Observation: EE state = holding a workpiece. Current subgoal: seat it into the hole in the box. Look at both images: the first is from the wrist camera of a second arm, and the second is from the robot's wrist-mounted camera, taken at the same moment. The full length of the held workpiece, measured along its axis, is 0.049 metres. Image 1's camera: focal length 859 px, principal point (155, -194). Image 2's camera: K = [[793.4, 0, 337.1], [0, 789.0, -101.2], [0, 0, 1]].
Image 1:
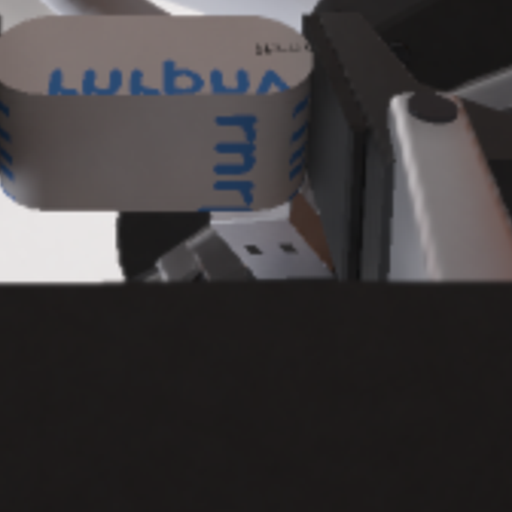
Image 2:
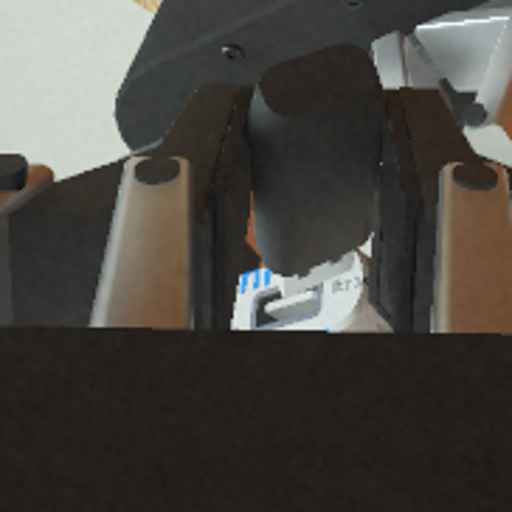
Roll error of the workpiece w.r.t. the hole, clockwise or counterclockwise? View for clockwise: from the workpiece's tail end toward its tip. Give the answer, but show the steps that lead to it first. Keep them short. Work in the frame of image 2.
Across its tip, its midline runs from (279, 287) to (347, 256)
Matched to the hole, that would run from (276, 271) to (351, 272)
So it's rolled about 25° counterclockwise
Final answer: Counterclockwise
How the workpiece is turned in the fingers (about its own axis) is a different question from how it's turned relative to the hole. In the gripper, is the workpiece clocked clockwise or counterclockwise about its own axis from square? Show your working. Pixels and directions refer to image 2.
Across its tip, its midline runs from (279, 287) to (347, 256)
Square in the fingers, that would run from (276, 271) to (351, 272)
So it's rolled about 25° counterclockwise
Final answer: Counterclockwise
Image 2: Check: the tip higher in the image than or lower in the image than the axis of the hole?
Higher
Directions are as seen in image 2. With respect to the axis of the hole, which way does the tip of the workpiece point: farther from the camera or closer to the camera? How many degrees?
Farther, 29°
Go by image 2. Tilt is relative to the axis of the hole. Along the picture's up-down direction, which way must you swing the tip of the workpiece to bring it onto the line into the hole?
Upward
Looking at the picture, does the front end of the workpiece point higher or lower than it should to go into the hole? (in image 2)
lower
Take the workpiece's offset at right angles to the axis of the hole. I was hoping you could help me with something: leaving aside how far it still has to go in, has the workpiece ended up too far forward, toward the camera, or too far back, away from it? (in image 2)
forward
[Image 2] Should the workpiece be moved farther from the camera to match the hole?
Yes
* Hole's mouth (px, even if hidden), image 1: (173, 163)
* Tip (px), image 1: (250, 204)
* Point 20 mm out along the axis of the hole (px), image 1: (172, 286)
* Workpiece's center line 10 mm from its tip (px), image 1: (291, 252)
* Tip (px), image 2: (313, 271)
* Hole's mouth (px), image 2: (286, 304)
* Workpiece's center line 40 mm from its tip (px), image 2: (317, 122)
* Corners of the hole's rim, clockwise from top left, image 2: (257, 299), (317, 280), (316, 309), (255, 328)
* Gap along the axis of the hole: 6.2 mm
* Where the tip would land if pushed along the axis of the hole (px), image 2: (334, 288)
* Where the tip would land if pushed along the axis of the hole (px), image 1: (252, 164)
